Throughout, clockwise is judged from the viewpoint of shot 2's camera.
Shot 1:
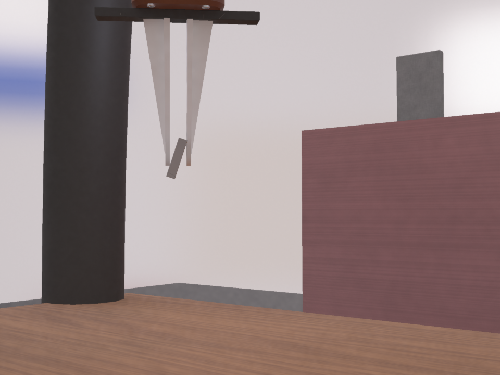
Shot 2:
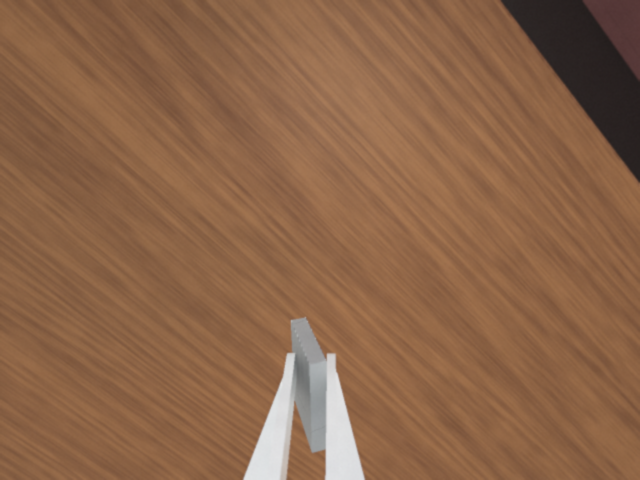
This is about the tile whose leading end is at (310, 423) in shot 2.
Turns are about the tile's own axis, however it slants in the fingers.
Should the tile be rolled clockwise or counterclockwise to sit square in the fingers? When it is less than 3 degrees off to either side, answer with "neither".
Clockwise

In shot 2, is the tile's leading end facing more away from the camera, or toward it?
Away

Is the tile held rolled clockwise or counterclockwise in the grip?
Counterclockwise
